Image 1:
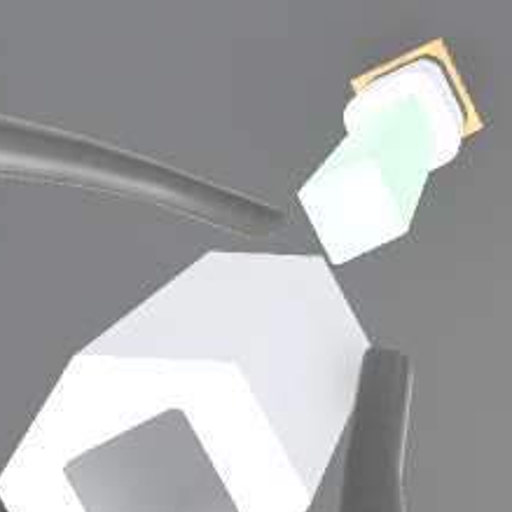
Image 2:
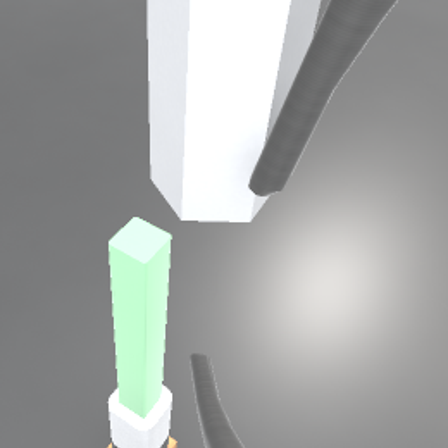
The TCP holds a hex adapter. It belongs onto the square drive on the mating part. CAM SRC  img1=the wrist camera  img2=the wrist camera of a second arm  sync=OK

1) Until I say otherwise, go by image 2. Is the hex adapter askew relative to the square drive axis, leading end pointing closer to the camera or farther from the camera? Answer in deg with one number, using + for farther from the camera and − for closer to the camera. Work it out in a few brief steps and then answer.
If it were straight, the hex adapter would be seen about 49° from end-on
It's seen about 47° from end-on
Its rear end leans 49 - 47 = 2° closer to the camera, so its leading end points farther from the camera
Final answer: 2

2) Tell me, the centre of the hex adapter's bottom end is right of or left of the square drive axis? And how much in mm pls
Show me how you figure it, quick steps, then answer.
Leading end at [214, 181], square drive at [139, 239]
Gap along the axis ≈ 16.5 mm
Pushed straight on, it lands at [206, 243]
Its miss has a component of 66.5 px right
Scale that way ≈ 4.97 px/mm
Offset = 66.5 / 4.97 = 13.4 mm
Final answer: 13.4 mm right

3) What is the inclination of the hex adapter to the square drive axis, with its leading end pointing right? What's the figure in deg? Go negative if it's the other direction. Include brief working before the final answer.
Leading end at [214, 181]
30 mm back along its center line: [231, 19]
If it were straight, that would be at [236, 16]
The difference has a component of 5.8 px left
At about 7.36 px/mm, that's 5.8 / 7.36 = 0.8 mm
Its rear end leans asin(0.8 / 30) = 2° that way, so its leading end points right
Final answer: 2

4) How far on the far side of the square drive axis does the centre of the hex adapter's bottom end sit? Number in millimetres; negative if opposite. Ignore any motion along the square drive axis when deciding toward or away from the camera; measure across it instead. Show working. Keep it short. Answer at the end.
Image 2: leading end at [214, 181], square drive at [139, 239]
Image 1: leading end at [264, 349], square drive at [353, 211]
Let g be the gap along the axis, d the offset away from image 2's camera, and s the offset to the right in image 2
s ≈ 13.4 mm
In image 2 it looks 10.3 mm out along the axis: 0.68 g + 0.73 d - 0.06 s = 10.3
In image 1 it looks -0.6 mm across the axis (right is positive): 1.0 d - 0.04 s = -0.6
Solving: g = 16.4 mm, d = -0.1 mm
Final answer: -0.1

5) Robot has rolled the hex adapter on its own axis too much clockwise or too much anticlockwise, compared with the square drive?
anticlockwise

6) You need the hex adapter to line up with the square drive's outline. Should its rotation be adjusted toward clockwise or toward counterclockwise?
It should be adjusted toward clockwise.
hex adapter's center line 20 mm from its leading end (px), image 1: [221, 404]
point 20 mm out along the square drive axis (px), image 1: [330, 249]
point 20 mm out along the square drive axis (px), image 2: [139, 161]
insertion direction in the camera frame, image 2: [0.00, 0.63, 0.78]
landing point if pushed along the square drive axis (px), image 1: [289, 308]

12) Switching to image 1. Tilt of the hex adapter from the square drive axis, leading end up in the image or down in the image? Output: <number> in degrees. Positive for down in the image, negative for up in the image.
2
